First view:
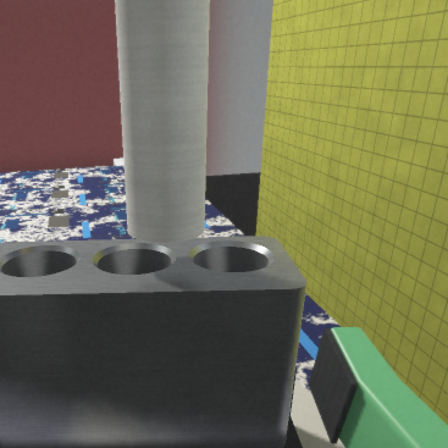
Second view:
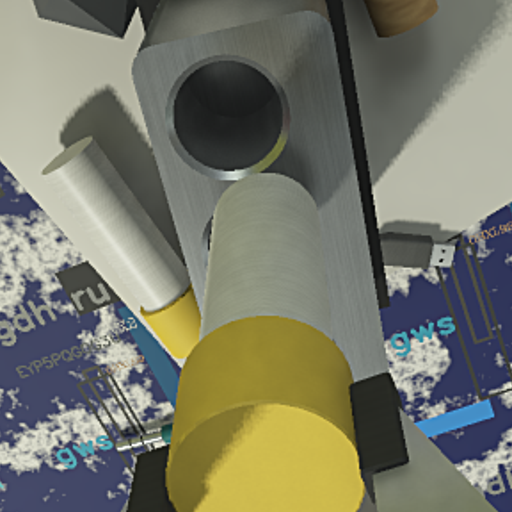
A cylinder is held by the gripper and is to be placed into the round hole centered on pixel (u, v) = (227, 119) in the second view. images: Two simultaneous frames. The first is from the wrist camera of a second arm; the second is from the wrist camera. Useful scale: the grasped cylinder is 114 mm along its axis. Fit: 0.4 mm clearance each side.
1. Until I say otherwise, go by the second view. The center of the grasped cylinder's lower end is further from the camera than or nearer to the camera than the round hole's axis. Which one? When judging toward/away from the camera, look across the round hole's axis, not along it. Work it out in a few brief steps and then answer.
The second view: tip at (266, 224), round hole at (227, 119)
The first view: tip at (165, 229), round hole at (230, 255)
Let g be the gap along the axis, d the offset away from the second view's camera, and s the offset to the right in the second view
s ≈ 12.0 mm
In the second view it looks 26.3 mm out along the axis: 0.3 g + 0.95 d - 0.07 s = 26.3
In the first view it looks 9.2 mm out along the axis: 0.93 g + 0.04 d - 0.37 s = 9.2
Solving: g = 13.6 mm, d = 24.3 mm
Answer: further

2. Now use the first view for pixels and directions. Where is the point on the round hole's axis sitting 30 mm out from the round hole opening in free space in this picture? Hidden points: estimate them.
(234, 181)

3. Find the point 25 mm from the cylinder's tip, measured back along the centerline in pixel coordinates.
(164, 163)

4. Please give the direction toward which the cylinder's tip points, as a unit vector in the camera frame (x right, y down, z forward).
[0.03, 0.90, 0.44]

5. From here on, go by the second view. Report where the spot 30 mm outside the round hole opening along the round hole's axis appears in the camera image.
(223, 157)

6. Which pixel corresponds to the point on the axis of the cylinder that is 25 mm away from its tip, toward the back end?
(266, 264)

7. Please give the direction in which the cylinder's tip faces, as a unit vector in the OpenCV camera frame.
[0.00, -0.57, 0.82]

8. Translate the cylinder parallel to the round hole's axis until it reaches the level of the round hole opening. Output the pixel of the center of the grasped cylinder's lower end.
(266, 205)

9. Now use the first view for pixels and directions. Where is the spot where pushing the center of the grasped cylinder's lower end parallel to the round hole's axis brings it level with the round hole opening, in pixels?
(166, 261)
